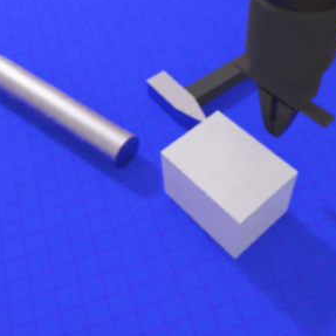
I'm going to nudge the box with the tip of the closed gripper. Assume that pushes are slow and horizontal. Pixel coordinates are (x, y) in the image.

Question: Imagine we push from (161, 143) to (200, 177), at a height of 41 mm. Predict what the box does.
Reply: It slides, and turns counterclockwise by about 15° (seen from above).
